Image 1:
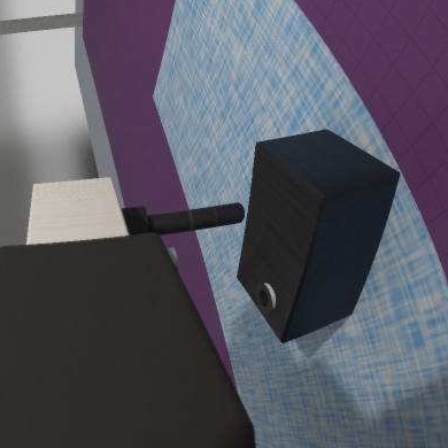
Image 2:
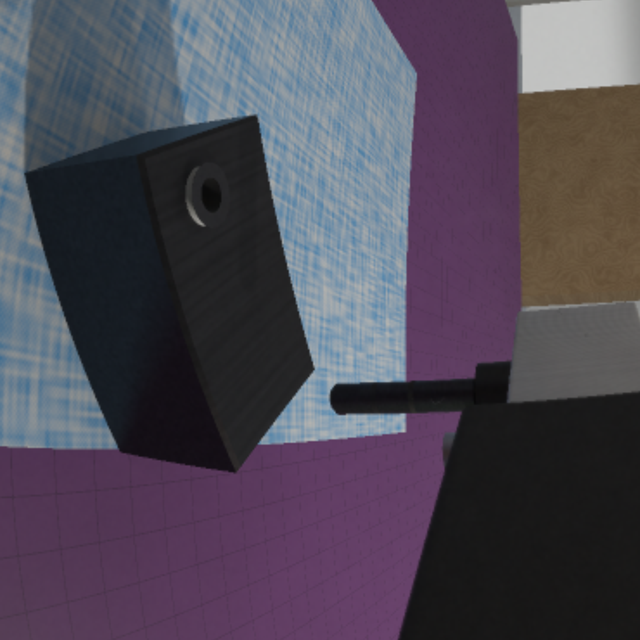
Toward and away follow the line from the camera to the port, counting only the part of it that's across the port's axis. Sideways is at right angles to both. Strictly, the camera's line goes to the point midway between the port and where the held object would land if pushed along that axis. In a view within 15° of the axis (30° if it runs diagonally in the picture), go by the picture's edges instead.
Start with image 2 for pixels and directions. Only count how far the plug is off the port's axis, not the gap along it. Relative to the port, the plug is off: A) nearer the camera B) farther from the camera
B

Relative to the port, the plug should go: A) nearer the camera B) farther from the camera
A

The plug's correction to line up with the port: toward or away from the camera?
Toward

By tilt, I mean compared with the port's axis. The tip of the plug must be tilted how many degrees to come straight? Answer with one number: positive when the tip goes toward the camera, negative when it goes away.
-4.5°

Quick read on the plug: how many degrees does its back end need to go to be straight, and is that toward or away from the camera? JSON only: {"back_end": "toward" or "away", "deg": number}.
{"back_end": "toward", "deg": 4.5}

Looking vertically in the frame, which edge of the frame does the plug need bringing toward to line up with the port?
The top edge

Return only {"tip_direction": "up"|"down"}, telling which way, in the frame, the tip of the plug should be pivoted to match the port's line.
{"tip_direction": "up"}

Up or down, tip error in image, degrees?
Down 2.0°

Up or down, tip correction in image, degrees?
Up 2.0°
